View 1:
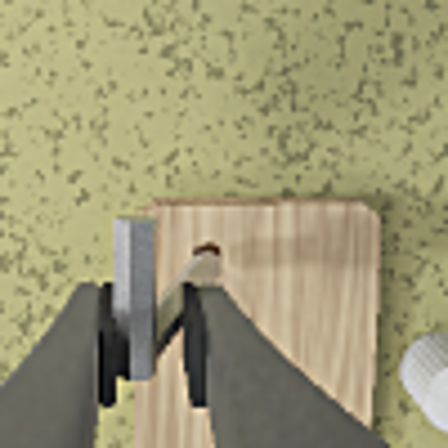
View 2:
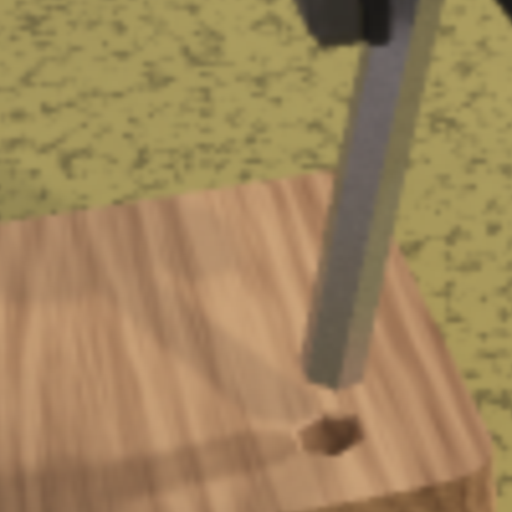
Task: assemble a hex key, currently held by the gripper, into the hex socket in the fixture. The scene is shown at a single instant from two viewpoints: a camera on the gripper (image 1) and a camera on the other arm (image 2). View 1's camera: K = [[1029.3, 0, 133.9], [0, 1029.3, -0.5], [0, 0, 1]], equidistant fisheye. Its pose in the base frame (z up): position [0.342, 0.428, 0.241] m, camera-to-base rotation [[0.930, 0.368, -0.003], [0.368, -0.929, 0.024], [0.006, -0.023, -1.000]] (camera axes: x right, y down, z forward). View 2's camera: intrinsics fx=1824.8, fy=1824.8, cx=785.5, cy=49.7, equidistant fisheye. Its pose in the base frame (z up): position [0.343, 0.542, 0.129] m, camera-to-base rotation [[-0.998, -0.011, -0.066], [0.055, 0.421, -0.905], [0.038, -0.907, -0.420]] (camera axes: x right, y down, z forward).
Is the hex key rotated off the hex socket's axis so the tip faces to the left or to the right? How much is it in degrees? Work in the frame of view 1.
Right, 15 degrees
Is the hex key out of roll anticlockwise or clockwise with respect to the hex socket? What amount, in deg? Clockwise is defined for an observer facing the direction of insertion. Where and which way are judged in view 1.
Can't tell exactly from this view: probably between 15 degrees clockwise and 16 degrees anticlockwise. I'd look again from closer, or from another side.
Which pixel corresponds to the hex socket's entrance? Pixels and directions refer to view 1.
(209, 257)
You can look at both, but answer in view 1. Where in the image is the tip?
(208, 265)
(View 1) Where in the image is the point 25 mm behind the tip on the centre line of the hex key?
(185, 293)
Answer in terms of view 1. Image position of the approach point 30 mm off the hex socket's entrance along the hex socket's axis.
(221, 291)
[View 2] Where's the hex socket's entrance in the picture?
(328, 432)
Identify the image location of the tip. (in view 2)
(330, 375)
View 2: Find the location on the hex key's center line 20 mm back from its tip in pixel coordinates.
(362, 209)
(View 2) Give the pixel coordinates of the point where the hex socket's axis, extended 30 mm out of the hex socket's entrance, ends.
(302, 190)
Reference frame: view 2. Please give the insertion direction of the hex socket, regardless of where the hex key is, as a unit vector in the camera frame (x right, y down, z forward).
[-0.04, 0.91, 0.42]
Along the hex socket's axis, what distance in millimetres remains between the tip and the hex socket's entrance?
7.4 mm
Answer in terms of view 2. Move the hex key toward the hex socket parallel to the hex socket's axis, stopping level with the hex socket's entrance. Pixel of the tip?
(336, 431)
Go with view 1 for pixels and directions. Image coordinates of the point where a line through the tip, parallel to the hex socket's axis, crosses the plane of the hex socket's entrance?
(205, 257)
